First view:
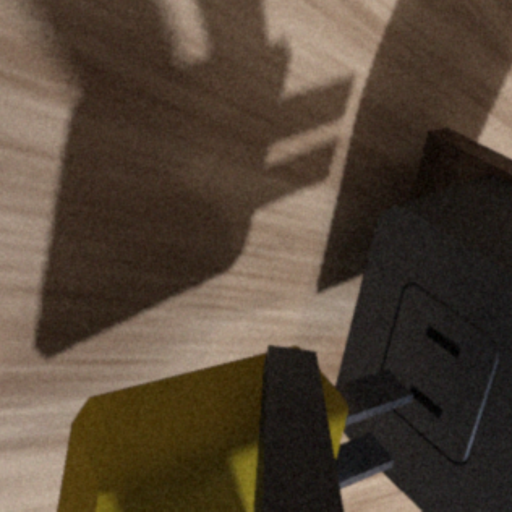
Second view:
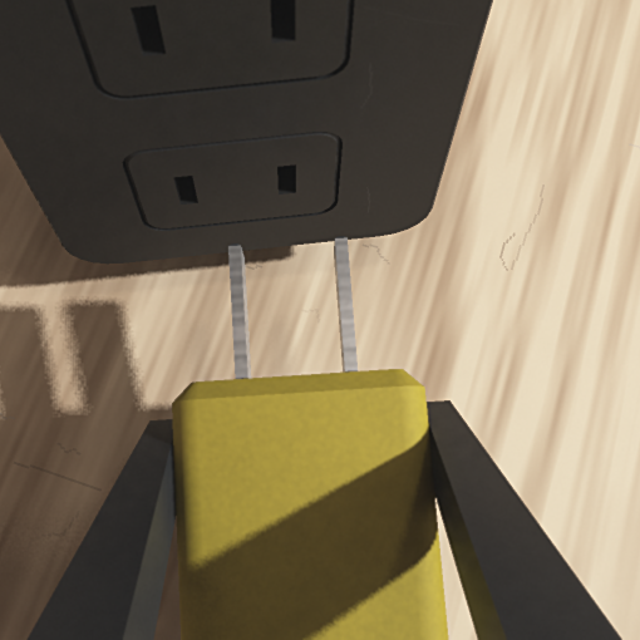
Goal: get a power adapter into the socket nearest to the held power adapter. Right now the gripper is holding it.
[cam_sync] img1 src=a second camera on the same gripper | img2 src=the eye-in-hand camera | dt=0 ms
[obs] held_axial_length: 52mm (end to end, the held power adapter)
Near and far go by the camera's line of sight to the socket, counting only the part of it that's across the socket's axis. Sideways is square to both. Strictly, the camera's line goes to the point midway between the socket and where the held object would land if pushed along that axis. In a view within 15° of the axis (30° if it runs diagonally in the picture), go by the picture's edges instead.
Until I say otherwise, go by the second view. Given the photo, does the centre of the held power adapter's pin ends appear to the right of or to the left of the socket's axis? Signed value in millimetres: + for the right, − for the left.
5.5
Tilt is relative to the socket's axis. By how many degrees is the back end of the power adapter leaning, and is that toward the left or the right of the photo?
3°, toward the left.
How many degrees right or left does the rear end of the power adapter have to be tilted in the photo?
3° right.
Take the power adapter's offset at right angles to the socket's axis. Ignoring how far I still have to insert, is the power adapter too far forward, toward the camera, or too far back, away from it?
It's too far back.
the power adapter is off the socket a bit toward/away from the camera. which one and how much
away, 0.7 mm
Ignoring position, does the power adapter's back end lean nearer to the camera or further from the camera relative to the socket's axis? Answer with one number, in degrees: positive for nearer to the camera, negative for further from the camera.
-10
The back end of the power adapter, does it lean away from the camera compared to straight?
Yes
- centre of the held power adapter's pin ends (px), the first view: [391, 417]
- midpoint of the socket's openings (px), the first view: [433, 371]
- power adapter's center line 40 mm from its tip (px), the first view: [163, 501]
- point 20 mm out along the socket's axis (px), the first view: [356, 423]
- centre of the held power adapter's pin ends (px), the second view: [288, 245]
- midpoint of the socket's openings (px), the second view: [236, 185]
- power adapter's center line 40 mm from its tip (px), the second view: [310, 585]
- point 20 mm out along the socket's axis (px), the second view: [251, 334]
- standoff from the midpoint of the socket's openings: 8.8 mm
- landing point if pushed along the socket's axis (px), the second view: [280, 183]
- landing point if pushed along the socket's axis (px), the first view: [423, 395]
